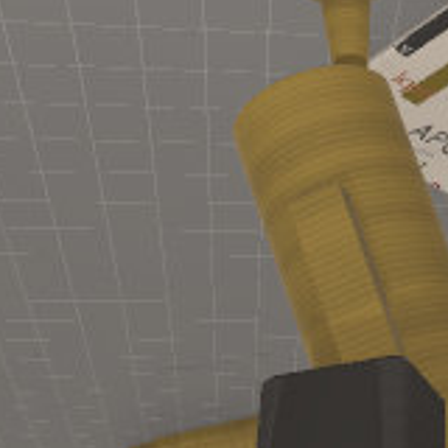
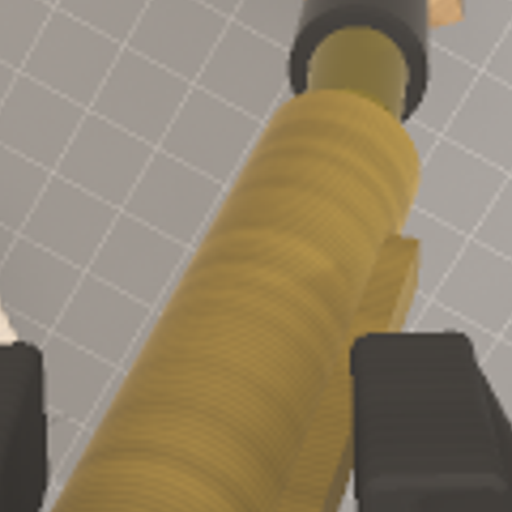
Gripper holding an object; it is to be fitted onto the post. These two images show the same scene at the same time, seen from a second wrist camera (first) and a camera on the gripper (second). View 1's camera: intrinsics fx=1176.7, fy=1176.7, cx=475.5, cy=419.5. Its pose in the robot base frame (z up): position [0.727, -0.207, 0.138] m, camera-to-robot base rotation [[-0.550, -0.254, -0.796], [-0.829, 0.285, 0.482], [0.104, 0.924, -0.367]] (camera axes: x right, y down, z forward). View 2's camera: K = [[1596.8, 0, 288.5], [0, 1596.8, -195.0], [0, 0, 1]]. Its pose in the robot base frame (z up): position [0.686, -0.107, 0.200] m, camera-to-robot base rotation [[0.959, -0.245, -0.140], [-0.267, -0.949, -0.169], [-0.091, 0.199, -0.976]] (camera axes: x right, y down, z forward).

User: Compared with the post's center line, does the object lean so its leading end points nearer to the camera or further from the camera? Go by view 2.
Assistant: Nearer
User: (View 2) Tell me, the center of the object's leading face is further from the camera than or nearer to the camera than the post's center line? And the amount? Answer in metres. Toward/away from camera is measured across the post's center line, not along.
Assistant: Nearer, 0.0036 m
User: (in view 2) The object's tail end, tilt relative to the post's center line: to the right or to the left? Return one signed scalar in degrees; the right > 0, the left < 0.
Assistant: -11
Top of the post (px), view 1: (350, 65)
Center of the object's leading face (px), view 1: (311, 112)
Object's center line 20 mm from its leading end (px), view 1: (391, 335)
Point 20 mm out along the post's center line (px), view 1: (367, 283)
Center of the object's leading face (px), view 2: (341, 159)
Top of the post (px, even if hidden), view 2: (343, 182)
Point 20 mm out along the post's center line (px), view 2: (326, 302)
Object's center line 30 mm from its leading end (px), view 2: (219, 419)
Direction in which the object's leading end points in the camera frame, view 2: [0.29, -0.37, 0.88]
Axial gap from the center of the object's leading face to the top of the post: 0.0034 m
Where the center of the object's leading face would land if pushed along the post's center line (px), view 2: (344, 142)
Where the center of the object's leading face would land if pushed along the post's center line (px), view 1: (309, 77)
